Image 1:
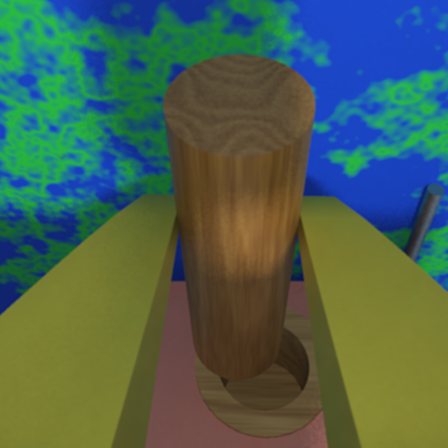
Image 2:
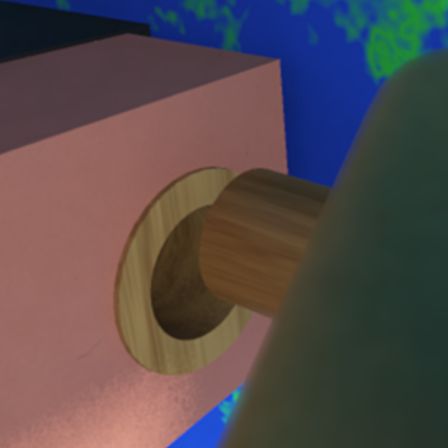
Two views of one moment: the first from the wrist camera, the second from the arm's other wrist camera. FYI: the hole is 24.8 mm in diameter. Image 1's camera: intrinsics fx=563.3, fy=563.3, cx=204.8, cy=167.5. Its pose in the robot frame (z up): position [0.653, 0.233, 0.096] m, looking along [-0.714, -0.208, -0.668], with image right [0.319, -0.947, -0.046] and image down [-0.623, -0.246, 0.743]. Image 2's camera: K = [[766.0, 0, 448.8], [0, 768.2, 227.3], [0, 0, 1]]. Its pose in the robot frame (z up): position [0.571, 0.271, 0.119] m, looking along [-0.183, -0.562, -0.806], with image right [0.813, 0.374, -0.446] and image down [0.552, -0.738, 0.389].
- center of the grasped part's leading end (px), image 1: (236, 336)
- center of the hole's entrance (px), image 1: (263, 363)
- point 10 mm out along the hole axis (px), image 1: (263, 348)
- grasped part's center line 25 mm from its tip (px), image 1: (237, 290)
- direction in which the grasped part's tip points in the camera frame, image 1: [0.04, 0.66, 0.75]
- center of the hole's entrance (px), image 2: (204, 272)
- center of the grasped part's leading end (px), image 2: (248, 234)
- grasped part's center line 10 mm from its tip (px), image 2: (294, 250)
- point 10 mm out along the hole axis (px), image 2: (249, 286)
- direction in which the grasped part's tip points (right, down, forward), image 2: [-0.89, -0.26, 0.38]
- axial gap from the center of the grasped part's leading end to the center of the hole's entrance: 0.67 cm
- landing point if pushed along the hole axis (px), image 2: (218, 226)
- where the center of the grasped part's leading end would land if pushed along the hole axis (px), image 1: (237, 346)
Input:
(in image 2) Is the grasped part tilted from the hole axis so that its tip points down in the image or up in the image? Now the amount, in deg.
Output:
2.1° up
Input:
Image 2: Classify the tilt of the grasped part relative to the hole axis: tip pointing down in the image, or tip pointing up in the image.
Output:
up
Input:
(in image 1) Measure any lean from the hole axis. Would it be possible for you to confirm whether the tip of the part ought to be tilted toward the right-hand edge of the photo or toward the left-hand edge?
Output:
It ought to be tilted toward the right-hand edge.
